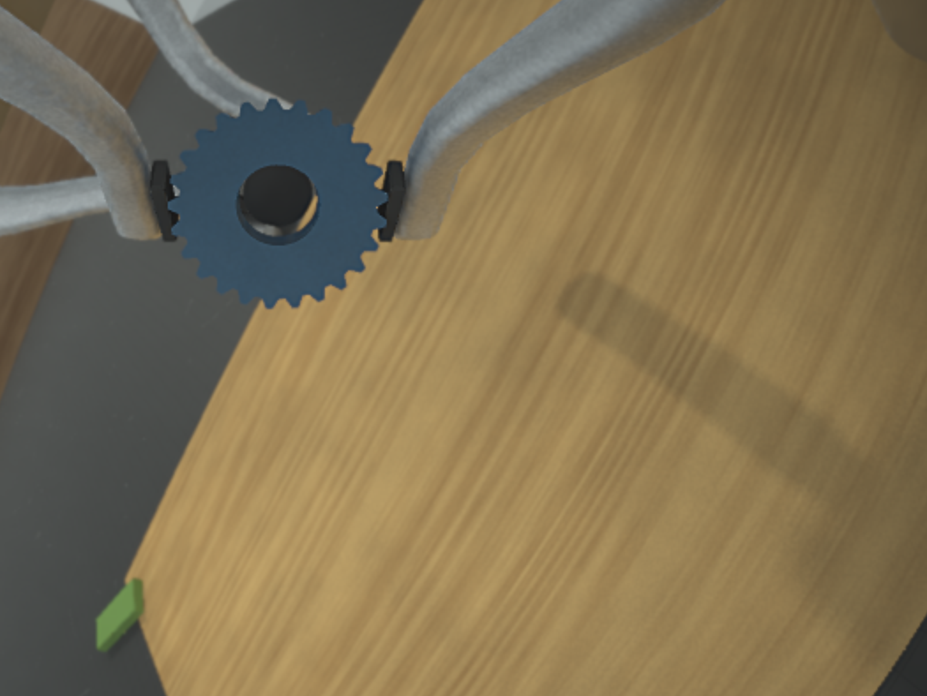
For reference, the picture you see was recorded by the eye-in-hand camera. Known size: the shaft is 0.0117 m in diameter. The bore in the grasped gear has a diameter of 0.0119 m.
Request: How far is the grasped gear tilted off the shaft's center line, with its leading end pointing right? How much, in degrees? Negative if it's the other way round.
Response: 0.0

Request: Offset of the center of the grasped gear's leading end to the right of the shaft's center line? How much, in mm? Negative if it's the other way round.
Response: 0.0

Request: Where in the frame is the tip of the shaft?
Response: [277, 193]

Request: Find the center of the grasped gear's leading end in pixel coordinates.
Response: [277, 199]

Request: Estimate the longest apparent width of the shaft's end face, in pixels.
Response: 70 px

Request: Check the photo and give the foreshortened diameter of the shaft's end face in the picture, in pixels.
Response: 67 px

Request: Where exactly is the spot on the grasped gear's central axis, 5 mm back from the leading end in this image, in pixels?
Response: [277, 202]

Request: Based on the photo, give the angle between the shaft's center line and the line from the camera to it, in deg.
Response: 5.5°

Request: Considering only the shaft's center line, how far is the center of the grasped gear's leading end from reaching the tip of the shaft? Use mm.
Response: Hard to tell when looking along the axis: roughly 2 to 15 mm. A side view would settle it.

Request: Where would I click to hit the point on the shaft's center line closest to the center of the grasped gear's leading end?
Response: [277, 199]

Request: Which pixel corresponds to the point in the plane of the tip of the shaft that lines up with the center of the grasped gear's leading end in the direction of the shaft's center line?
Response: [277, 193]

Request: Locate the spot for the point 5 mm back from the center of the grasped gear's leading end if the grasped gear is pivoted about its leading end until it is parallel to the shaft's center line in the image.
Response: [277, 202]
